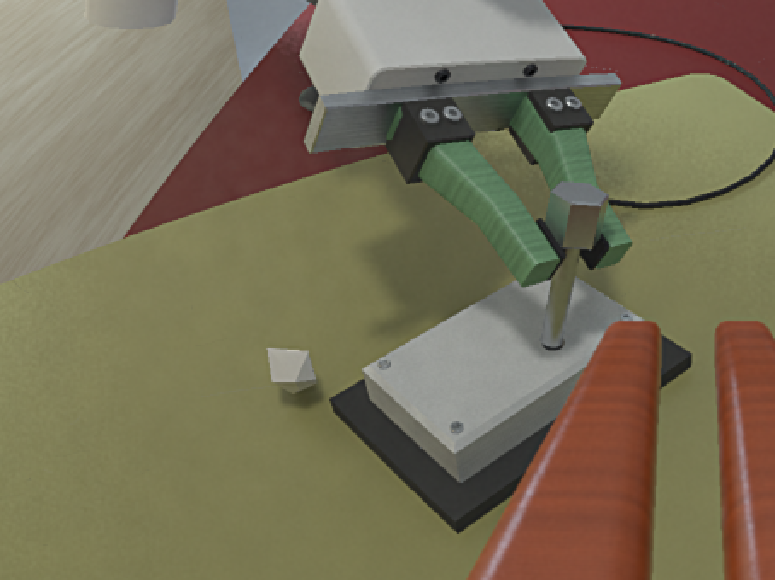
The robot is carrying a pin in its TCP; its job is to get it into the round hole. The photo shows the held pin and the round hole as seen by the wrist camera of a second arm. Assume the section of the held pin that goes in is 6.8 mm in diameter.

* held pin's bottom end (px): [551, 341]
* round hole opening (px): [553, 342]
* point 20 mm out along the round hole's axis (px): [549, 292]
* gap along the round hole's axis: 1.7 mm
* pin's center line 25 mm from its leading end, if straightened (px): [546, 277]
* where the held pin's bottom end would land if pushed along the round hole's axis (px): [551, 345]
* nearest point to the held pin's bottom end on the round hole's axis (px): [553, 338]
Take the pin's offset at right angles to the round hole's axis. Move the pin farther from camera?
Yes
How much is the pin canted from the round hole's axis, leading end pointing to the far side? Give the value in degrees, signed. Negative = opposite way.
-9
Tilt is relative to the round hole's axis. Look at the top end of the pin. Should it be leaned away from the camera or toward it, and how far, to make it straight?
Toward the camera, 9 degrees
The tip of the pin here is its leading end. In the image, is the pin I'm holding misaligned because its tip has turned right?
No
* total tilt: 15°
